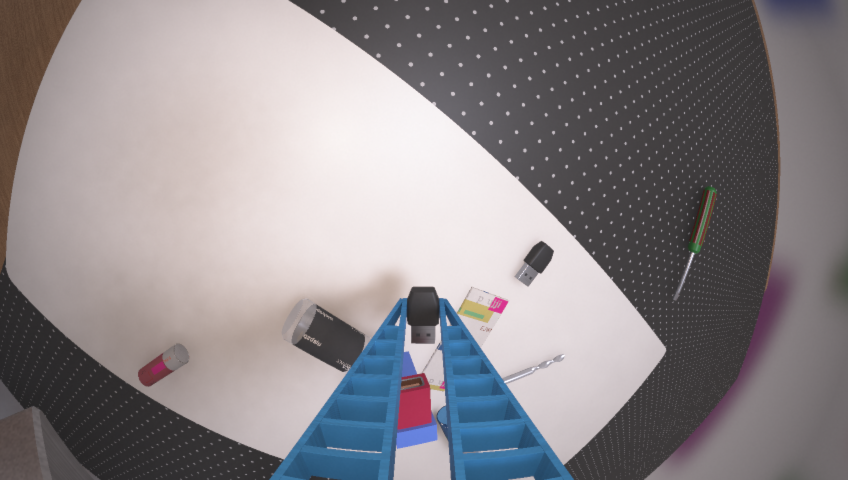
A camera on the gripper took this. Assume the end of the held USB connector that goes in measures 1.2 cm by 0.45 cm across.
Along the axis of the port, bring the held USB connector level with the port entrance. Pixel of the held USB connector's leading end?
[423, 354]
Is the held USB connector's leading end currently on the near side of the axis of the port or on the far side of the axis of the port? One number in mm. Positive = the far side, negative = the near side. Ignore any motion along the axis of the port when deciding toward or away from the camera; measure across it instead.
+20.9
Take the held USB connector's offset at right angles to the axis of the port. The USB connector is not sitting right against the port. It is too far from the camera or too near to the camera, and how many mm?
Too far from the camera, by 20.9 mm.
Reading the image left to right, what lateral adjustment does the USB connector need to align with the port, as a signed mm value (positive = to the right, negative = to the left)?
-8.5 mm
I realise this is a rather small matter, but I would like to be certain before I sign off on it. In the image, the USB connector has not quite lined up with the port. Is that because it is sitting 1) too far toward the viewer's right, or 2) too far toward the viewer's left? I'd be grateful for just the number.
1
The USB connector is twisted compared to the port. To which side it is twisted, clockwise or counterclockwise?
Clockwise
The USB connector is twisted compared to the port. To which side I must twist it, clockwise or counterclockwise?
Counterclockwise
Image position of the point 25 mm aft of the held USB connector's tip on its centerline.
[423, 298]
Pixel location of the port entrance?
[408, 383]
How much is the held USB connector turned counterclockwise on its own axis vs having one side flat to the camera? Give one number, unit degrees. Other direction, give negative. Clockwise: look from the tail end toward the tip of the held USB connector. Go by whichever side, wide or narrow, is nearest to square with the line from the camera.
-0.2
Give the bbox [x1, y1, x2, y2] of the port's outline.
[394, 377, 423, 389]
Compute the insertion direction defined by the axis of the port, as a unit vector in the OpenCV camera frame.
[0.04, 0.94, 0.33]
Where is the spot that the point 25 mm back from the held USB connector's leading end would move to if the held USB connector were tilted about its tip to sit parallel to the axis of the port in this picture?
[420, 299]
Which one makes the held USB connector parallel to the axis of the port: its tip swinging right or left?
right
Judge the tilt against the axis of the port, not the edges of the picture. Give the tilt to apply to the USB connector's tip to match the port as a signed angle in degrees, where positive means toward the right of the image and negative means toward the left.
+2.6°
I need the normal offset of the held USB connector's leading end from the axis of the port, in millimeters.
22.6 mm
